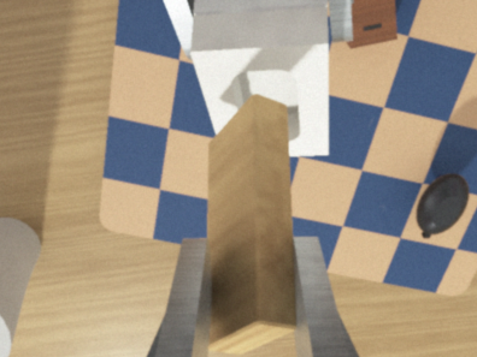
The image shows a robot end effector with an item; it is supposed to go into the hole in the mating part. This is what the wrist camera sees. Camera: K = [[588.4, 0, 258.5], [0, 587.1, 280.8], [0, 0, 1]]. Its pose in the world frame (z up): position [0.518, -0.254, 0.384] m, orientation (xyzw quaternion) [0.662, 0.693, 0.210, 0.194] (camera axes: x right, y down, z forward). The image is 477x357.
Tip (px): [245, 125]
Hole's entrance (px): [268, 110]
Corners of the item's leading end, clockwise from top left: [254, 92], [286, 104], [238, 152], [209, 143]
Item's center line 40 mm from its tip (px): [248, 307]
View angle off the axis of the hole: 54.0 degrees
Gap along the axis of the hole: 8.1 mm
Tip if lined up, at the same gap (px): [267, 141]
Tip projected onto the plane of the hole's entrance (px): [247, 92]
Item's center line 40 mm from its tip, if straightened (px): [238, 309]

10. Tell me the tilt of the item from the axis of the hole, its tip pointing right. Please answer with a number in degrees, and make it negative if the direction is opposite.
-2.6

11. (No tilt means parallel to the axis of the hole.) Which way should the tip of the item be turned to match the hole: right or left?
Right

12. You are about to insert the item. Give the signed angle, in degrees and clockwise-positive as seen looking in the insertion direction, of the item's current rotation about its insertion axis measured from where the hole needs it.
+37.3°

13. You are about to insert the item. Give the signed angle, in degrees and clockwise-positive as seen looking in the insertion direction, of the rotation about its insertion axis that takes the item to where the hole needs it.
-37.3°

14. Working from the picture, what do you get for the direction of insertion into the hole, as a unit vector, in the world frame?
[-0.60, 0.00, -0.80]

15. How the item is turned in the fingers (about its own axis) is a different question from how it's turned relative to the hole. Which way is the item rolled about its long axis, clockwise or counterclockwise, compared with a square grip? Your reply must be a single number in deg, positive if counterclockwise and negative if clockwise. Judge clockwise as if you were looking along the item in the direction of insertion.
-30.5

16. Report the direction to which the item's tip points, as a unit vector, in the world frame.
[-0.59, -0.04, -0.81]

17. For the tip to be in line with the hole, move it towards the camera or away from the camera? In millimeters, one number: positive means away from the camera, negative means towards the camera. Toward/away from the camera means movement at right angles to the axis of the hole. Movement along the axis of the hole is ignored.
5.7

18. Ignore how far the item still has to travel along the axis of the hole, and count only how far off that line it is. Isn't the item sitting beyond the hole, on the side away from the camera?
No

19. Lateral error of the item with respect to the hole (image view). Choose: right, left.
Left

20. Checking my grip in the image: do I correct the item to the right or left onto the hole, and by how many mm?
Right, 4.7 mm

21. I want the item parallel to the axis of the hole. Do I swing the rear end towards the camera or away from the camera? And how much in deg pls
Away, 1.1 degrees

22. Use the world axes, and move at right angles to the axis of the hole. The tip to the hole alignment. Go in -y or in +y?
+y
